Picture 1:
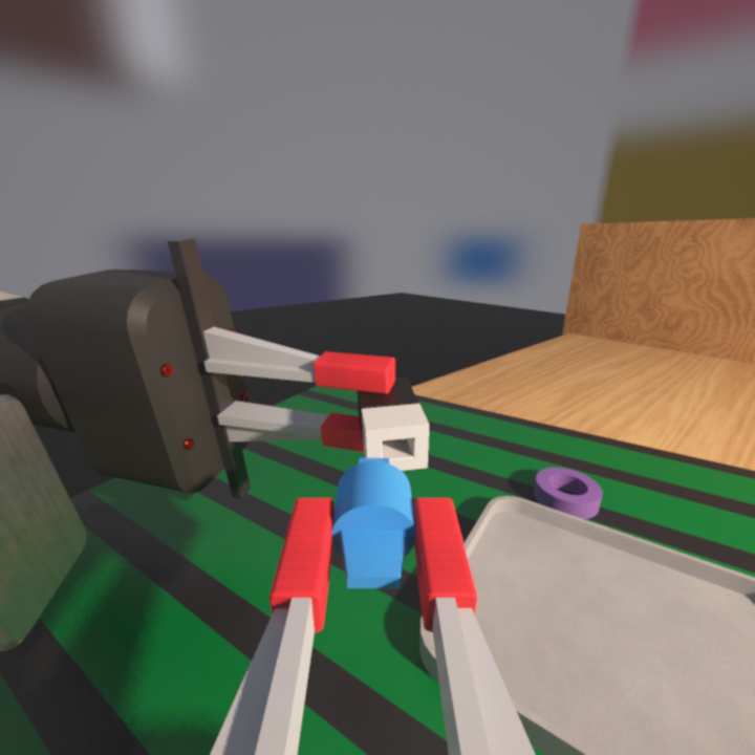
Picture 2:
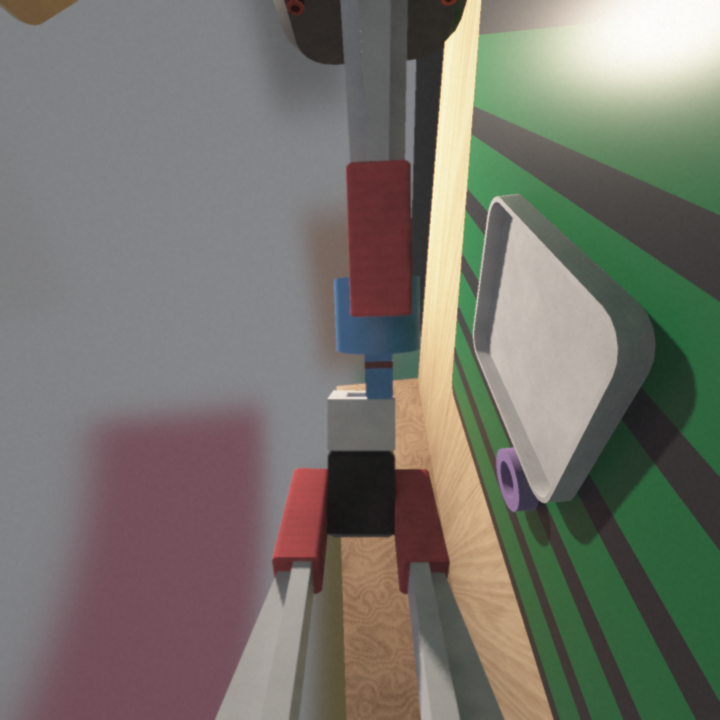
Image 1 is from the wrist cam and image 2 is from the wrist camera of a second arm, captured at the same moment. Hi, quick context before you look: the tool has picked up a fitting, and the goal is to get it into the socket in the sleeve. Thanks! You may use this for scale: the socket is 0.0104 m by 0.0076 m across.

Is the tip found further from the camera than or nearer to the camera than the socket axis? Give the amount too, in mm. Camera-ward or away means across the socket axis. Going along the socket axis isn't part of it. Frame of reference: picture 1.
3 mm further

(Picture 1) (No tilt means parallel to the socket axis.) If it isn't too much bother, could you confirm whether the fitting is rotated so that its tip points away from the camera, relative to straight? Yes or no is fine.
Yes

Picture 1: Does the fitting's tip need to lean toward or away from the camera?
It needs to lean toward the camera.

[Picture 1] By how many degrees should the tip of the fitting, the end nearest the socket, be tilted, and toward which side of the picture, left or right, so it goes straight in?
7° to the left

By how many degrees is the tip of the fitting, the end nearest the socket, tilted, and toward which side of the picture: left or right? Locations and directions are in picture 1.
7° to the right

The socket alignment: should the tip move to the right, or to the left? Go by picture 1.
right

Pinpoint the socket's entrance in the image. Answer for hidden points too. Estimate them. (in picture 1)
[397, 449]

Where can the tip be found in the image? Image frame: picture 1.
[374, 465]

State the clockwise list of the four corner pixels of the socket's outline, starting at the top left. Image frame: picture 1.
[381, 441], [413, 438], [413, 457], [382, 460]

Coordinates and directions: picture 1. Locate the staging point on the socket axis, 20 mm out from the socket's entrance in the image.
[410, 492]

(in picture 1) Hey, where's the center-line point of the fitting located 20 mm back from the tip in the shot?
[373, 509]

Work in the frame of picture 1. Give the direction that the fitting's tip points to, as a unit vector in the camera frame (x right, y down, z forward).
[-0.01, -0.41, 0.91]

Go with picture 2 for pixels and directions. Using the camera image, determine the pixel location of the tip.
[379, 395]

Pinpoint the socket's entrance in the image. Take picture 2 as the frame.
[361, 394]

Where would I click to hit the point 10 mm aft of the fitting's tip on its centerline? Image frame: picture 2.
[378, 357]

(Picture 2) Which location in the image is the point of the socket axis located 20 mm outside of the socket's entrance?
[361, 324]

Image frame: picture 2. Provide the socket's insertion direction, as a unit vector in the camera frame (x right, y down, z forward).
[0.00, 1.00, 0.02]

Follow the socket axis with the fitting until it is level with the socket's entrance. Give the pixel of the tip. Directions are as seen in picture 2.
[379, 398]

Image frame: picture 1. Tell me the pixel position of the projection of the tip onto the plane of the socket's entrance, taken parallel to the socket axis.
[373, 463]
